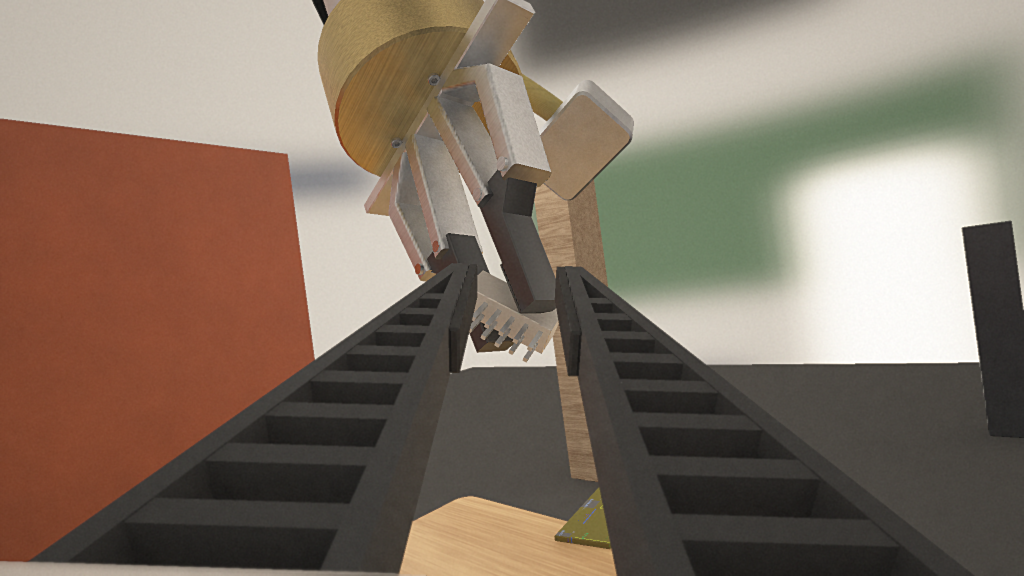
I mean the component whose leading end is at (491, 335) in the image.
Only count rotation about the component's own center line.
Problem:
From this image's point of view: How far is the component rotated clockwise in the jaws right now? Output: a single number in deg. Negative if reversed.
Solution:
-21.3

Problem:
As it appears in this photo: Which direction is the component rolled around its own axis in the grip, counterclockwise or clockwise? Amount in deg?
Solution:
counterclockwise, 21.3 degrees
